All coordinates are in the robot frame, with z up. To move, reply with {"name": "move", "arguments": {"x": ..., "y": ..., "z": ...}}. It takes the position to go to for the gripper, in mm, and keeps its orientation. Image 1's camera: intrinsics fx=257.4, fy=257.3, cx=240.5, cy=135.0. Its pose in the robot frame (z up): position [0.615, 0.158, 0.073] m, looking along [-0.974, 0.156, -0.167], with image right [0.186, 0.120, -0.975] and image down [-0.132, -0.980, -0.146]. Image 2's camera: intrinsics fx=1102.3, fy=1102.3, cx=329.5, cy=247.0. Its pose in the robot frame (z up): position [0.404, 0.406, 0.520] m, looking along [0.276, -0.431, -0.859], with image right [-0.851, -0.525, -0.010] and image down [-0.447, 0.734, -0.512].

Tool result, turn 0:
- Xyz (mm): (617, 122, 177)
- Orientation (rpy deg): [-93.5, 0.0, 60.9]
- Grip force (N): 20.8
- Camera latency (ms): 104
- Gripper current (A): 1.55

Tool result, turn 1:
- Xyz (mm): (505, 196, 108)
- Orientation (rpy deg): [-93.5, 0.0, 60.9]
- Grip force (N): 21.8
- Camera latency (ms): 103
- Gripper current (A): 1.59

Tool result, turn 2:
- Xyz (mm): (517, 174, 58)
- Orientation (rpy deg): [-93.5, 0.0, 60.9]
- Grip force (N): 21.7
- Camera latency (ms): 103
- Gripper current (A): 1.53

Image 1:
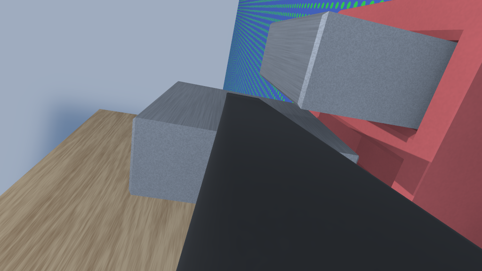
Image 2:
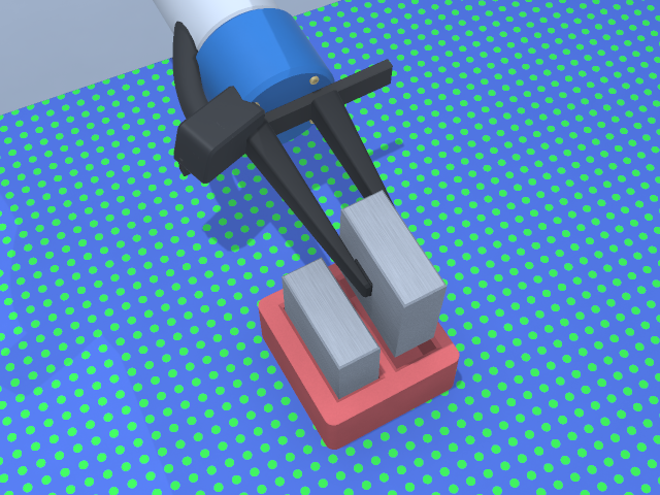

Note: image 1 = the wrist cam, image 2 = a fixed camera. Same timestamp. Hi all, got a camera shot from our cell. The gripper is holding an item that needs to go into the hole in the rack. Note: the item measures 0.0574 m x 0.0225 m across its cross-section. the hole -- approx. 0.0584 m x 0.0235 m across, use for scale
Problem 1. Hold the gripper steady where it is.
{"name": "move", "arguments": {"x": 517, "y": 174, "z": 58}}
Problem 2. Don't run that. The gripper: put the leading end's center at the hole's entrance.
{"name": "move", "arguments": {"x": 515, "y": 174, "z": 48}}
